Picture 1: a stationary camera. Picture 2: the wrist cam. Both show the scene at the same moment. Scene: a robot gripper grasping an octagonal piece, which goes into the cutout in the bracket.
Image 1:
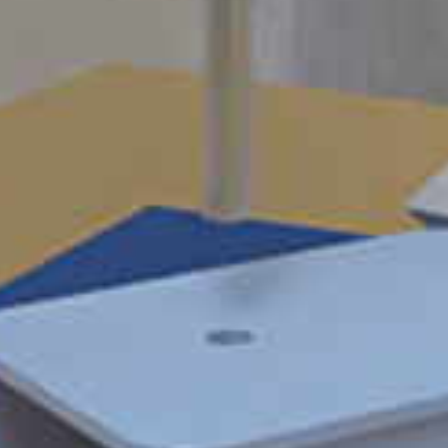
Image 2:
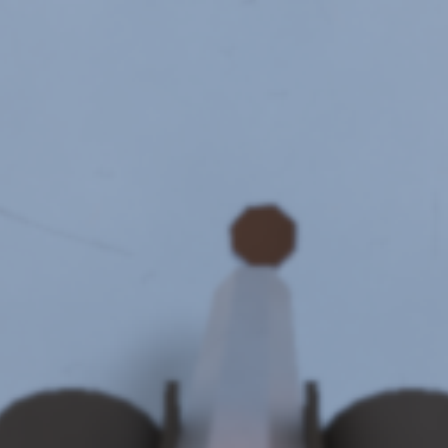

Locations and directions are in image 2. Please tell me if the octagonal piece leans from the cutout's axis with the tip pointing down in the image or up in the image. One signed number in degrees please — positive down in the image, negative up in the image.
0.5
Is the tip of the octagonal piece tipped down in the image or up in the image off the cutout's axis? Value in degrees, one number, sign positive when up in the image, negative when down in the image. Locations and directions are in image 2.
-0.5
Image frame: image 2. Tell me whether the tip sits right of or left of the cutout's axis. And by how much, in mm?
left, 1.2 mm
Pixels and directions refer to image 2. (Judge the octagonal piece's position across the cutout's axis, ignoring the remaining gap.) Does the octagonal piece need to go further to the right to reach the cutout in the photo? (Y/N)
Y
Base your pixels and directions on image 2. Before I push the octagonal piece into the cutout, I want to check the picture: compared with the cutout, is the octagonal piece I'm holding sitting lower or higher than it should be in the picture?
lower
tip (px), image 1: (226, 215)
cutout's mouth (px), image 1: (228, 336)
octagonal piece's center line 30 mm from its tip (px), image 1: (228, 40)
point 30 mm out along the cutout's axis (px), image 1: (228, 164)
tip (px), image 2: (252, 303)
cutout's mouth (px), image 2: (263, 239)
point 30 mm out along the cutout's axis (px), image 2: (265, 289)
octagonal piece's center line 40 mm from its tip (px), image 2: (244, 422)
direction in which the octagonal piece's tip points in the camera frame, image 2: [0.02, -0.21, 0.98]
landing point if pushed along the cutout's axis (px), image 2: (253, 267)
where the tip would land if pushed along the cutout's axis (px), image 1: (225, 329)
